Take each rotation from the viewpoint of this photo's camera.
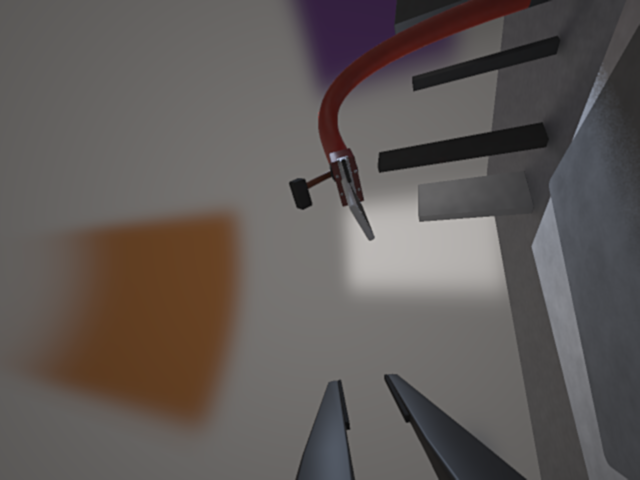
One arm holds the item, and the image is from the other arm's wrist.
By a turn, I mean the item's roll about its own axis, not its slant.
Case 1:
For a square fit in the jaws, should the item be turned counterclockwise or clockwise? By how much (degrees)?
clockwise, 15°

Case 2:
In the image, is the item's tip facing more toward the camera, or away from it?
toward
